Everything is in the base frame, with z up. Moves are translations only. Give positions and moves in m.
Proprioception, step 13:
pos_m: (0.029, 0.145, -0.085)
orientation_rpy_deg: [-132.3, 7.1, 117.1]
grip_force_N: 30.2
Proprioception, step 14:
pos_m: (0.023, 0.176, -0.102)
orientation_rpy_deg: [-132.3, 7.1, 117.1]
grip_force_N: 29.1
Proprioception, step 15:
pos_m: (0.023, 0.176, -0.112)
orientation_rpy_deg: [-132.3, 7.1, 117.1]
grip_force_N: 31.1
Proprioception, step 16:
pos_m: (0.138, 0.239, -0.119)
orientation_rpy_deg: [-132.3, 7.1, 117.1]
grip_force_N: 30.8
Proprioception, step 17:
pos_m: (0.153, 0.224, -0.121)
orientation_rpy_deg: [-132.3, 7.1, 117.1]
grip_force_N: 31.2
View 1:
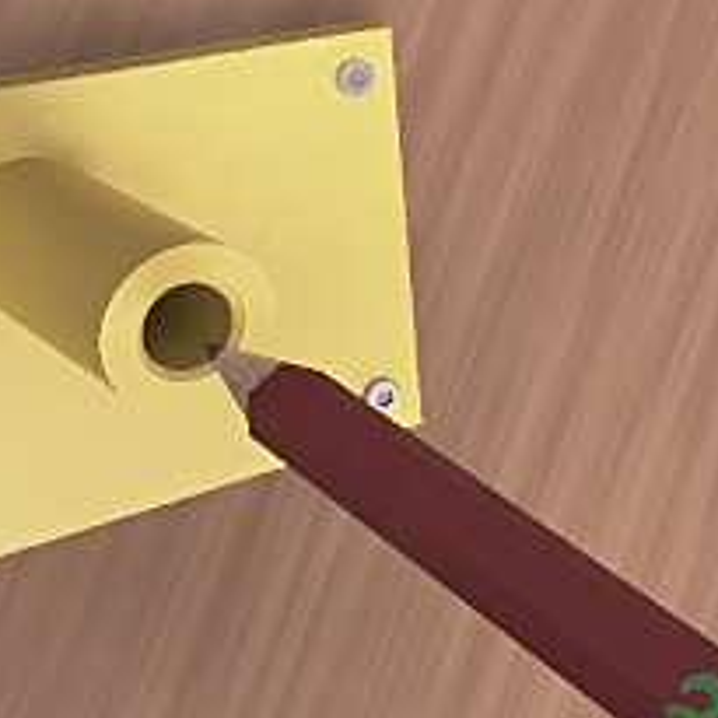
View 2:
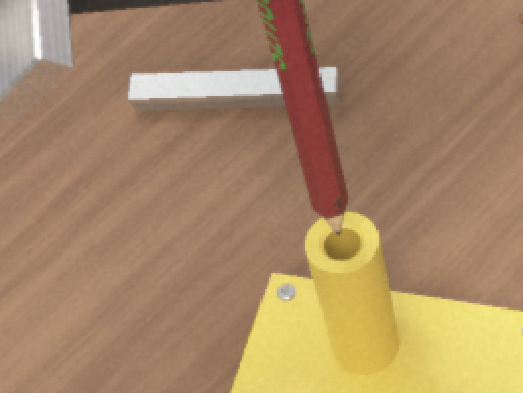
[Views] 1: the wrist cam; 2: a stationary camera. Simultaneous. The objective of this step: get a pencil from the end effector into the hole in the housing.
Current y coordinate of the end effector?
0.224 m

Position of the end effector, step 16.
(0.138, 0.239, -0.119)

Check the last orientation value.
[-132.3, 7.1, 117.1]

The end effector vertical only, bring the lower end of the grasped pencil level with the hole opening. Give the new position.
(0.153, 0.224, -0.125)
